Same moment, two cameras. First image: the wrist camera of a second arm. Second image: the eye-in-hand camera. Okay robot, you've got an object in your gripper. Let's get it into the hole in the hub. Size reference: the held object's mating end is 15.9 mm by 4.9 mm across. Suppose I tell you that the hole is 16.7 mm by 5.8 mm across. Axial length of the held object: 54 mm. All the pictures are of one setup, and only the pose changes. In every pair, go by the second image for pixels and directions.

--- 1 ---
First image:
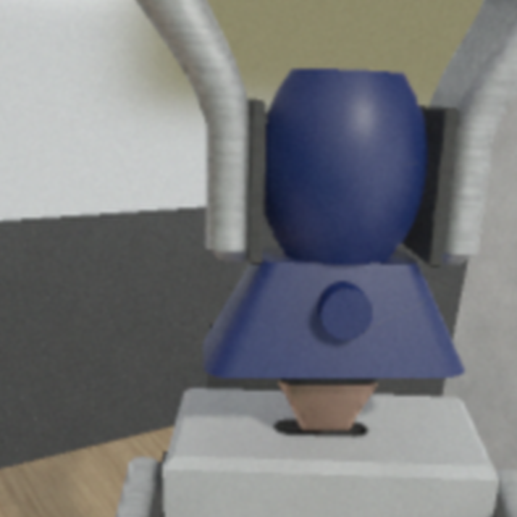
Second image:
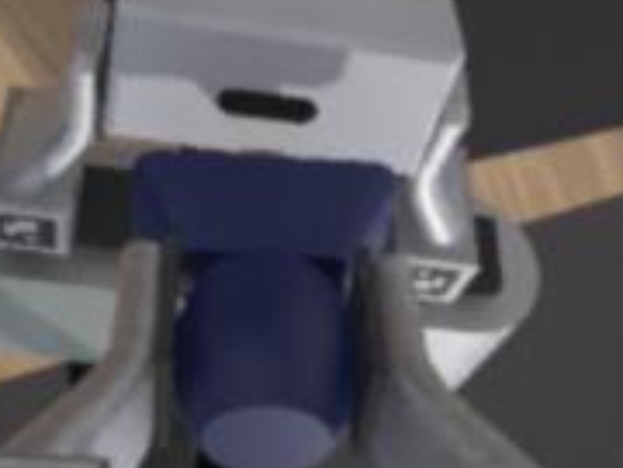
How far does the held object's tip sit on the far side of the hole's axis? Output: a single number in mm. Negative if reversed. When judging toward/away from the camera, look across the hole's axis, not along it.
7
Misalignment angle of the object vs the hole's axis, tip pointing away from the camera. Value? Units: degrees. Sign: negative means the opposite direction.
5
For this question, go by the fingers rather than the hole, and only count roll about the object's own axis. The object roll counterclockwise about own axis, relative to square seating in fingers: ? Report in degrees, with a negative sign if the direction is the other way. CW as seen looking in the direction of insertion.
0
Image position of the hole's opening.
(266, 106)
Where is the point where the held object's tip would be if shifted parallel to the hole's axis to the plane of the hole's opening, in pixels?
(260, 137)
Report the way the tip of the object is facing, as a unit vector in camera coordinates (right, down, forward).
[0.02, -0.62, 0.78]

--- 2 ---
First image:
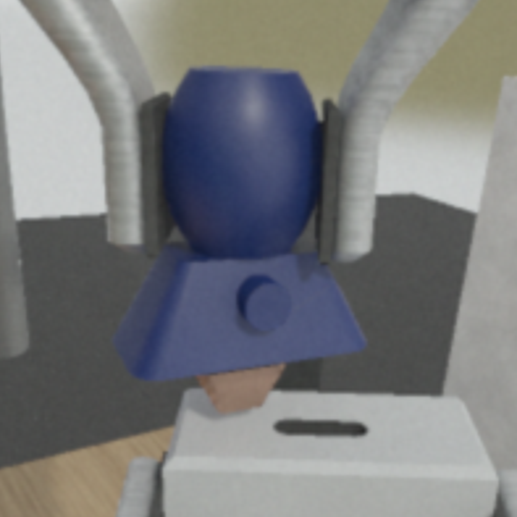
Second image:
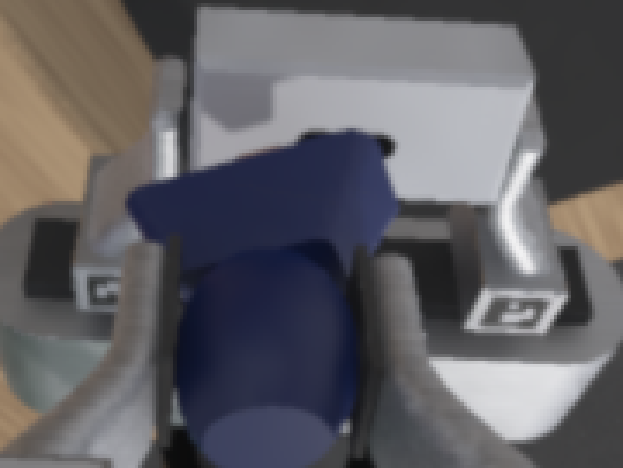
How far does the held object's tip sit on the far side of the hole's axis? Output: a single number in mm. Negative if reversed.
-2
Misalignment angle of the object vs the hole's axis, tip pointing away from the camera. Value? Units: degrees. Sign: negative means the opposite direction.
0
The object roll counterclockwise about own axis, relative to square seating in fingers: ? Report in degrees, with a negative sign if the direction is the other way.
24
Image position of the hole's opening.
(345, 145)
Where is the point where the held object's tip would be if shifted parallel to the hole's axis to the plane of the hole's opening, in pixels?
(260, 141)
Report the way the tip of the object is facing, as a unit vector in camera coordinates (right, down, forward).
[0.02, -0.62, 0.78]

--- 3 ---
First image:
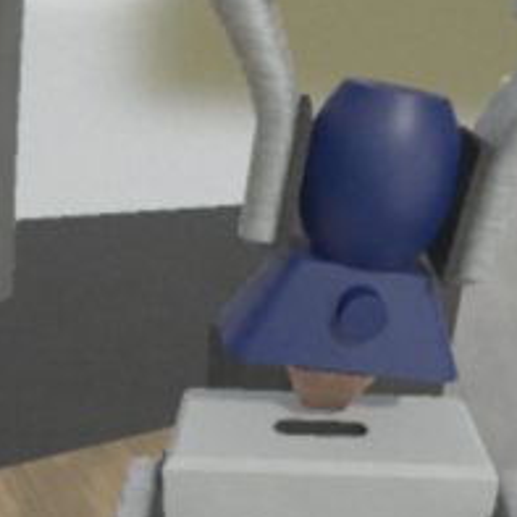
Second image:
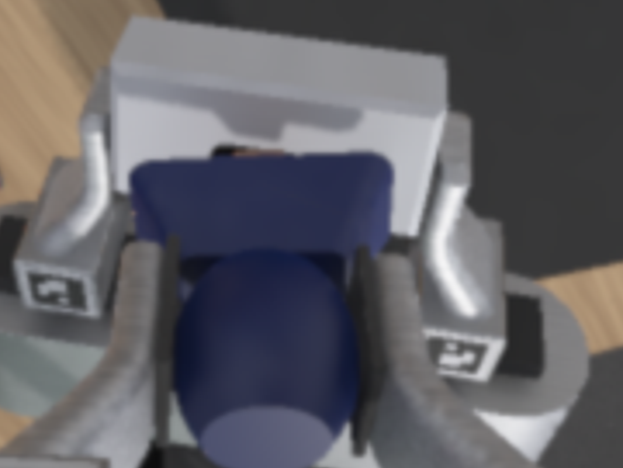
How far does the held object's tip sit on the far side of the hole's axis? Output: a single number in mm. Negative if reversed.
-3
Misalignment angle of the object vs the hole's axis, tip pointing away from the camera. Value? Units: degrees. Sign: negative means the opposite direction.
-1
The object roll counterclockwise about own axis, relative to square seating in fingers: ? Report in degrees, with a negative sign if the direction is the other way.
7
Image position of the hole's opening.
(259, 162)
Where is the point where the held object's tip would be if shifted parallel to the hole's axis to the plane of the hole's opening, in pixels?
(262, 146)
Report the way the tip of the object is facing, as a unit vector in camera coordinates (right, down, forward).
[0.02, -0.62, 0.78]

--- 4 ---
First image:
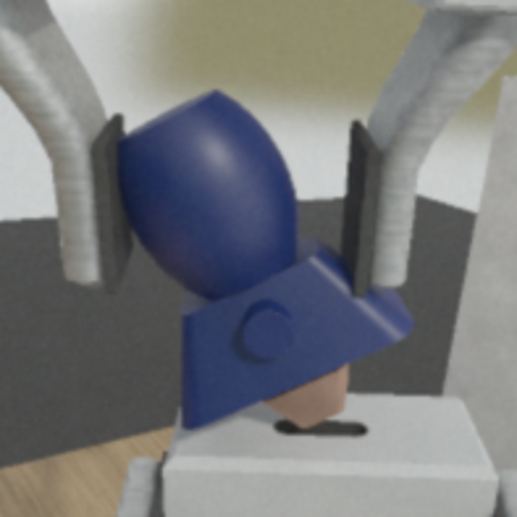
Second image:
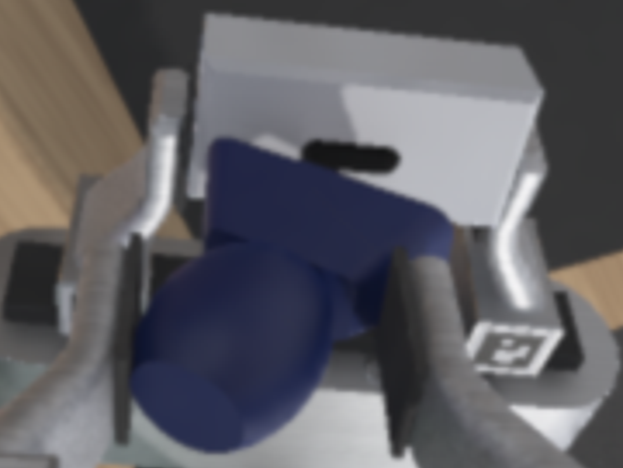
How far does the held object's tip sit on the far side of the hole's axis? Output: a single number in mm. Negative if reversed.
2
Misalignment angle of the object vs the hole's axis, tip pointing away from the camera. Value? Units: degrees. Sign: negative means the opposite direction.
7
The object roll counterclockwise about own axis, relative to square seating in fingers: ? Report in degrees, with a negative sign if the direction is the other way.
0
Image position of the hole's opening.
(350, 157)
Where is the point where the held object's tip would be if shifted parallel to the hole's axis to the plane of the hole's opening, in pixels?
(347, 170)
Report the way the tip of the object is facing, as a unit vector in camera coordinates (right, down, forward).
[0.46, -0.47, 0.75]

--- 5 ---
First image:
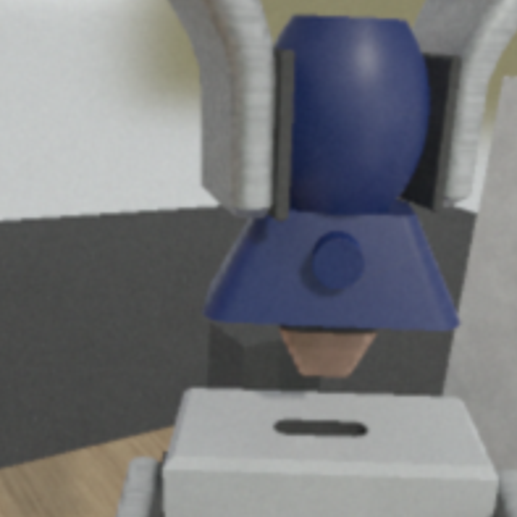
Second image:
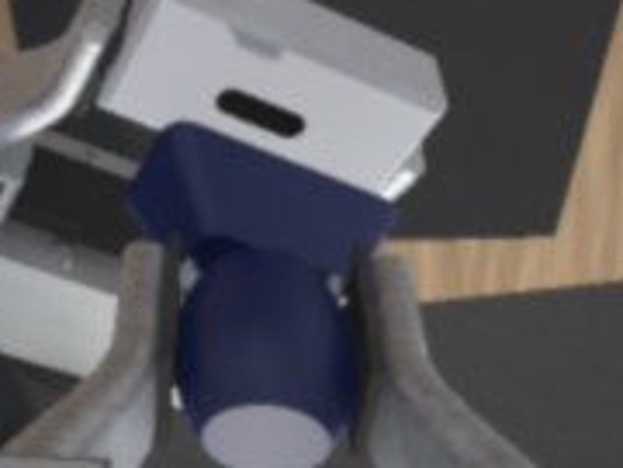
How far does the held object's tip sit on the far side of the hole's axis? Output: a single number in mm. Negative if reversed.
0
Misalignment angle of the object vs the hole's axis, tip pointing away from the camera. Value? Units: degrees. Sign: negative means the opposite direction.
0
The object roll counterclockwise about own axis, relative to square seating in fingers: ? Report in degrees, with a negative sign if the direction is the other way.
-23
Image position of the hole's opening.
(260, 113)
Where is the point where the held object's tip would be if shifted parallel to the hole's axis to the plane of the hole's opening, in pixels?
(259, 115)
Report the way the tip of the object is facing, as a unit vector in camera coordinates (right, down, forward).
[0.02, -0.62, 0.78]
